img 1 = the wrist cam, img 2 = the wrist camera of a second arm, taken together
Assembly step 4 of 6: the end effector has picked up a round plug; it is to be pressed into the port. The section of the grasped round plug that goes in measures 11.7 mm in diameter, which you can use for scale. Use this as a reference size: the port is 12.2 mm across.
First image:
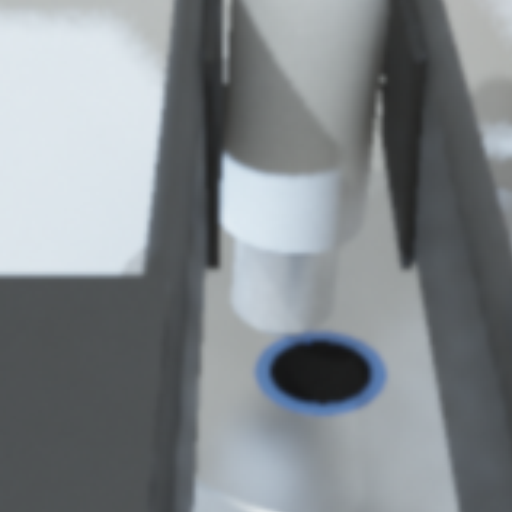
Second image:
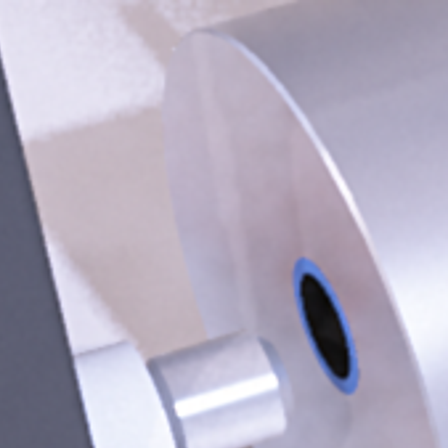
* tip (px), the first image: (281, 313)
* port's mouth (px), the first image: (320, 371)
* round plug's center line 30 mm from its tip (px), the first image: (302, 83)
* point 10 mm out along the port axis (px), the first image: (322, 301)
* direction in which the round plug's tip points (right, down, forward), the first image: [-0.06, 0.88, 0.47]
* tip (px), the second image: (278, 377)
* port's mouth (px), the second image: (325, 326)
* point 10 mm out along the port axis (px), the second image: (240, 356)
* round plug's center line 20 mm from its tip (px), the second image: (94, 434)
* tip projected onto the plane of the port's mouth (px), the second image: (345, 354)
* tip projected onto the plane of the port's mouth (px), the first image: (281, 368)
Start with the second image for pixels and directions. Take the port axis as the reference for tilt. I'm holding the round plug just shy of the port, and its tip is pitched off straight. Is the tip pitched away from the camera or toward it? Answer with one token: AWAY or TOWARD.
TOWARD
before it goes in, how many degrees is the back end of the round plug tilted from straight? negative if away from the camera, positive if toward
-3°
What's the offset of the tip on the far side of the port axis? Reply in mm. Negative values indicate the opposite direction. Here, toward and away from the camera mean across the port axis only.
-3
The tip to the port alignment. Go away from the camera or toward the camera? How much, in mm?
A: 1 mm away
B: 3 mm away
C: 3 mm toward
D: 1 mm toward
B
